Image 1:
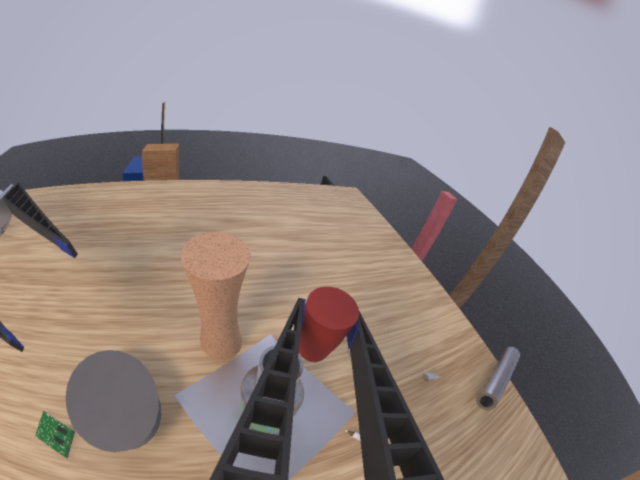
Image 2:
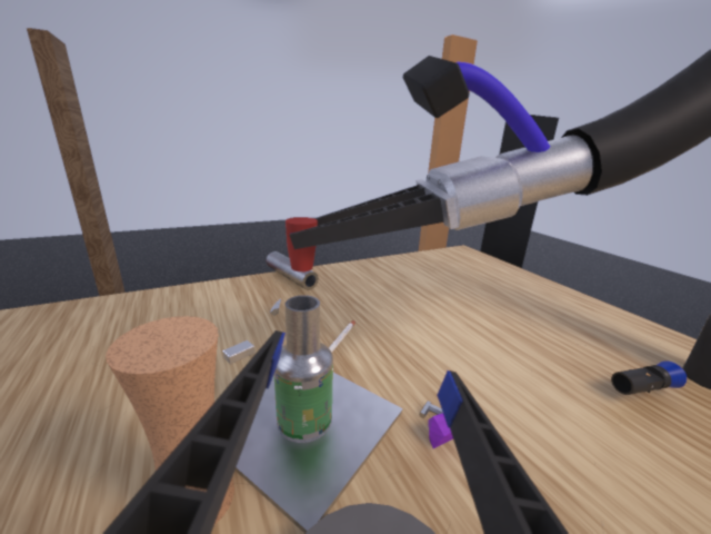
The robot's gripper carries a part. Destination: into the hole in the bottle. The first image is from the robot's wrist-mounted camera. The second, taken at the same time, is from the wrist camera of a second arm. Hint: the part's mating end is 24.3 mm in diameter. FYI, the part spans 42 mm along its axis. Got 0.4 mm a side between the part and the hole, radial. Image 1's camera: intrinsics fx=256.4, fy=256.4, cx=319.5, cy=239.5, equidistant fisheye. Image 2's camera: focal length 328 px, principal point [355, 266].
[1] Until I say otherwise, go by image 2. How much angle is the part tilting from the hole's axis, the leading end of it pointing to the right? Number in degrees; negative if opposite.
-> 0

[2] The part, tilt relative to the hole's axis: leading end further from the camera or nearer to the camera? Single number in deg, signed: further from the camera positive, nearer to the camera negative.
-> 0

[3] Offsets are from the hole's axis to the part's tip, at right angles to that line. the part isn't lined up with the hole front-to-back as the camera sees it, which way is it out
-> back, away from the camera

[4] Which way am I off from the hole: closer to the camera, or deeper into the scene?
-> Deeper into the scene.

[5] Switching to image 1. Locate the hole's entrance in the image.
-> [281, 363]

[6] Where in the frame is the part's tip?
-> [313, 348]

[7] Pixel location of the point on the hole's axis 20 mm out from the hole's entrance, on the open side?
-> [285, 350]

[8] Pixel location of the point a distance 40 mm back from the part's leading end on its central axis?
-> [332, 309]

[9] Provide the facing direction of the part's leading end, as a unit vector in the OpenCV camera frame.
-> [-0.25, 0.78, 0.58]

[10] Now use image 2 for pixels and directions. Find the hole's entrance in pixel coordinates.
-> [302, 303]

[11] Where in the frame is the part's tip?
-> [302, 267]

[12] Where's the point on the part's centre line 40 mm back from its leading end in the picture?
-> [301, 222]

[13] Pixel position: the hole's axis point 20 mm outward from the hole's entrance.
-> [302, 281]

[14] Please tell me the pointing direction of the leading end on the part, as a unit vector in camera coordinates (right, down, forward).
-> [-0.04, 0.93, 0.37]

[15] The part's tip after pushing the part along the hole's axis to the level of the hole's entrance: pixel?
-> [302, 294]

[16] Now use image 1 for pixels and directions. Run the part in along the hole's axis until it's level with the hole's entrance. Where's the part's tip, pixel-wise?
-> [304, 366]
